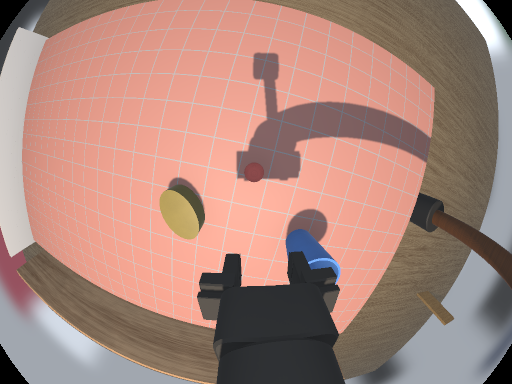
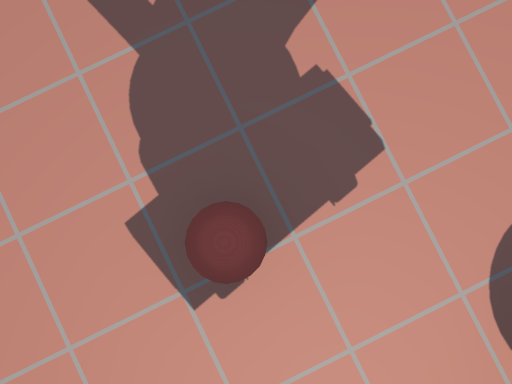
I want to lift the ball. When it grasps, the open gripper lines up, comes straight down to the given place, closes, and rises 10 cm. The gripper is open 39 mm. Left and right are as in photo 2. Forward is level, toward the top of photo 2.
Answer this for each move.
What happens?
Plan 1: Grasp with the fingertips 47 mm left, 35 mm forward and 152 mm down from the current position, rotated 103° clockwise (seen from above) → It's held firmly, and lifts cleanly.
